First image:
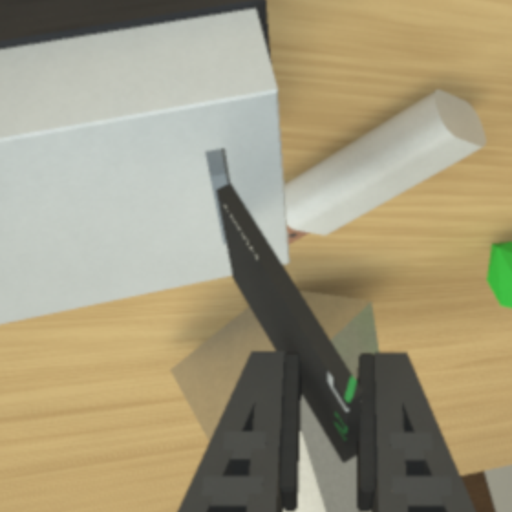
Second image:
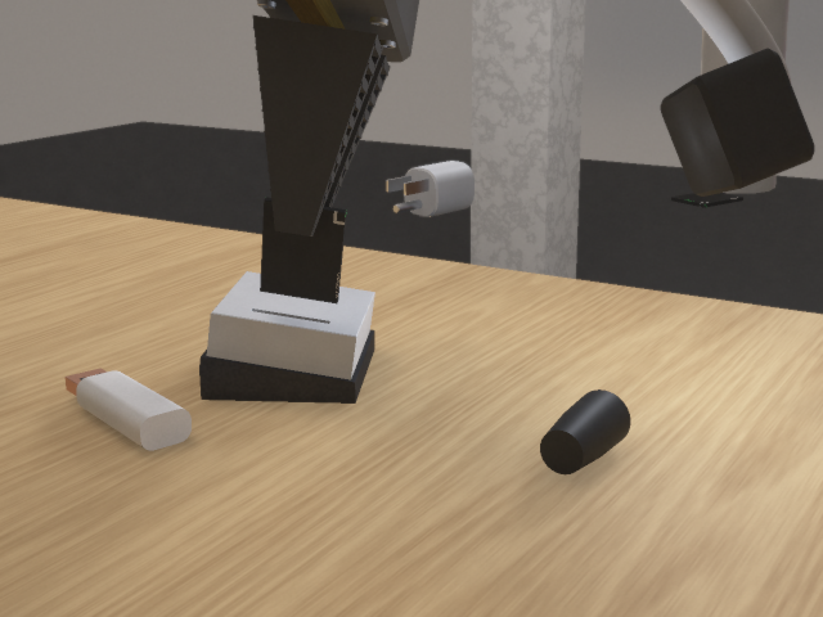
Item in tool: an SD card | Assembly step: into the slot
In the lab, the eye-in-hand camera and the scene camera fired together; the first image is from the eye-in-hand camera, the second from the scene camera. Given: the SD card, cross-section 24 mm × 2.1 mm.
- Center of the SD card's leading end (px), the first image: (231, 233)
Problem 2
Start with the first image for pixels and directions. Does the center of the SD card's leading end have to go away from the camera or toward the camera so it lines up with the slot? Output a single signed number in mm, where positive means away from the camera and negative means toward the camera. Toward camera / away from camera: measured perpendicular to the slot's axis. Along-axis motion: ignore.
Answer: 1.9
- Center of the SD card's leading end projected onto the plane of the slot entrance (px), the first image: (222, 193)
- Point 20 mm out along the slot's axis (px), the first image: (251, 326)
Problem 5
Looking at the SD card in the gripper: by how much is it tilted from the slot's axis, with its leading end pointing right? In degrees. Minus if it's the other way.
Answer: -17
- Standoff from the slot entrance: 6.8 mm
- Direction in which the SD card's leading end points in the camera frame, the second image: [-0.11, 0.82, 0.56]
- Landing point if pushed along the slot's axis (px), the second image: (296, 317)
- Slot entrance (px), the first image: (224, 200)
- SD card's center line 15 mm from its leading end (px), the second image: (302, 254)
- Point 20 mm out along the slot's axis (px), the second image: (298, 253)
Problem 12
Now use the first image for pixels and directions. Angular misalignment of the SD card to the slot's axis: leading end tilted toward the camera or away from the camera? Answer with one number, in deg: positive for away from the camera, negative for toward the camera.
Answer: 0
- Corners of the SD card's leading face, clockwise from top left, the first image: (215, 188), (230, 181), (245, 271), (232, 277)
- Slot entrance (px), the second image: (290, 316)
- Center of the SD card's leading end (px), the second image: (299, 296)
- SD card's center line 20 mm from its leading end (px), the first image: (303, 352)
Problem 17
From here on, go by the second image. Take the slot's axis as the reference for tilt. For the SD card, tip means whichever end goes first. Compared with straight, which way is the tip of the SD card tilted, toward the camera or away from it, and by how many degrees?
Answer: Away from the camera, 17°
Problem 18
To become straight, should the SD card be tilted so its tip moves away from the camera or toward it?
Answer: It should be tilted so its tip moves toward the camera.
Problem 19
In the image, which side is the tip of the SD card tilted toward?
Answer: Right
